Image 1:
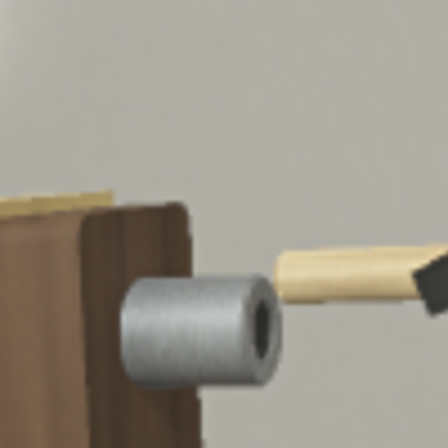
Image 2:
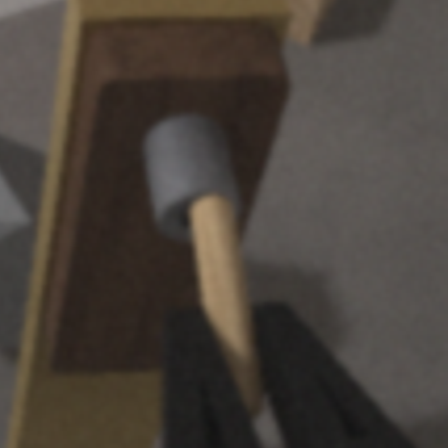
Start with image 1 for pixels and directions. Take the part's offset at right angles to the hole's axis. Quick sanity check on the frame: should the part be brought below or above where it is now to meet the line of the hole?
Below
